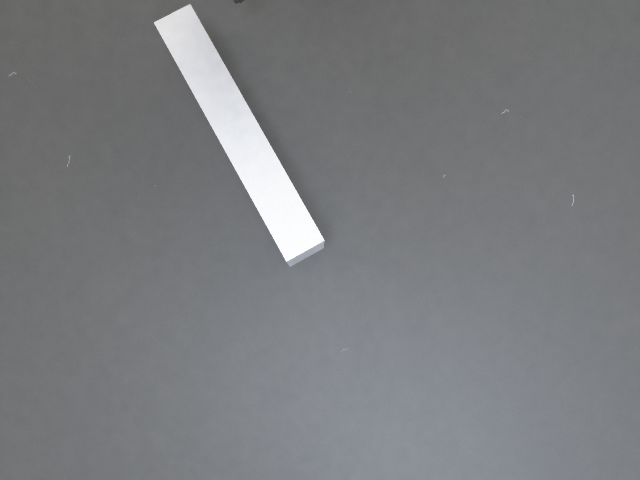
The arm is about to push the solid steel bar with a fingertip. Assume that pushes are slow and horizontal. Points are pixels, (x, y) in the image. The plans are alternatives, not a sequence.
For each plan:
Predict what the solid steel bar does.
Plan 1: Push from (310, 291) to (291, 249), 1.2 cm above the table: It slides along with almost no turn.
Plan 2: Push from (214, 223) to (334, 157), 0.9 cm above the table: It slides, and turns counterclockwise by about 40° (seen from above).
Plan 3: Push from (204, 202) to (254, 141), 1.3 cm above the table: It slides, and turns counterclockwise by about 15° (seen from above).
